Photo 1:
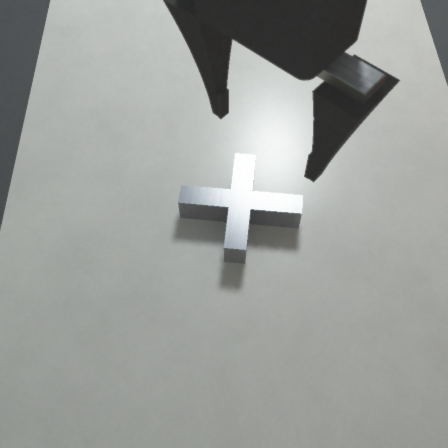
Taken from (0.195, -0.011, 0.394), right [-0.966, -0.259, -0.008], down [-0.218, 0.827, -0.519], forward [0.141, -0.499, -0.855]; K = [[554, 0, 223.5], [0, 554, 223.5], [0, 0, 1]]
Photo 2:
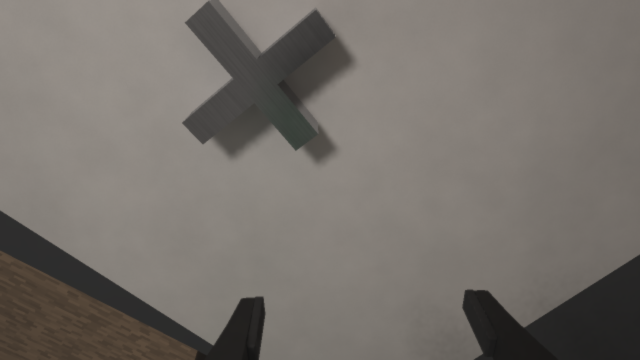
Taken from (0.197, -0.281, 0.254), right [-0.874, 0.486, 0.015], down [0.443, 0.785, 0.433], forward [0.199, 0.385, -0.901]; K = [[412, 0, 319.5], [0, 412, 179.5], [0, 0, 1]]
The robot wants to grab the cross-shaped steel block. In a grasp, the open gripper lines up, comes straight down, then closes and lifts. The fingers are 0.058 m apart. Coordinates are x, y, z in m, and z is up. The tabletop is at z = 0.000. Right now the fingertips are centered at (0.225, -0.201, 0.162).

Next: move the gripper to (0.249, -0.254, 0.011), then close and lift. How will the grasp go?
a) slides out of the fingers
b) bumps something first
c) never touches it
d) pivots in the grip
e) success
e

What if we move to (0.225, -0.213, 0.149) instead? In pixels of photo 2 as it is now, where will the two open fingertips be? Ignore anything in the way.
(249, 250) and (436, 244)

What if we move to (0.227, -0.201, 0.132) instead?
(269, 248) and (431, 243)

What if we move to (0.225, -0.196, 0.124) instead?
(283, 244) and (435, 239)

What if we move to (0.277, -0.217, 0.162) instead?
(89, 334) and (281, 328)
